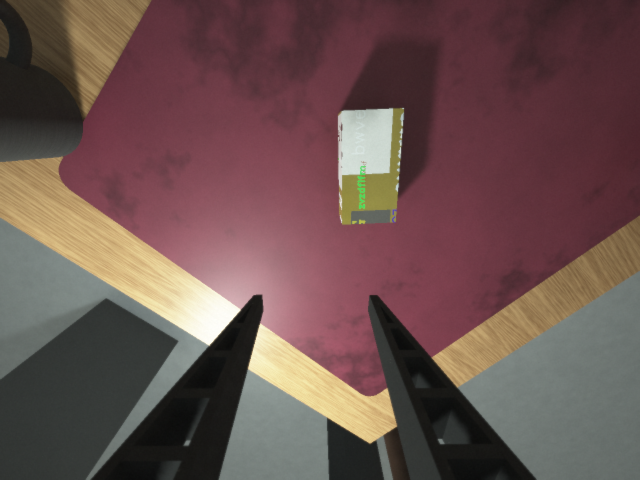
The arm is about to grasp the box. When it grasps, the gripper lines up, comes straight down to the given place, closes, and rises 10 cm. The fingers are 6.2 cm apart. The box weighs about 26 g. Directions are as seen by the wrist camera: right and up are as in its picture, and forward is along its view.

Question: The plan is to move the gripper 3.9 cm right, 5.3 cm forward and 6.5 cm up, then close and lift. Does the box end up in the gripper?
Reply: Yes

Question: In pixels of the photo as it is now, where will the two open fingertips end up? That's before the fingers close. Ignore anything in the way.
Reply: (326, 204) and (404, 204)

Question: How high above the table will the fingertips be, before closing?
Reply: 2.5 cm

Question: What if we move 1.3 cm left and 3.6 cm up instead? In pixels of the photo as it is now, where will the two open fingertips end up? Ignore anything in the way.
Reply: (241, 241) and (347, 242)

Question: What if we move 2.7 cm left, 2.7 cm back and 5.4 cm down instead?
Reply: (194, 428) and (324, 427)

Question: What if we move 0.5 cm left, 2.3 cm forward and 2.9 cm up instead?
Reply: (263, 251) and (354, 252)
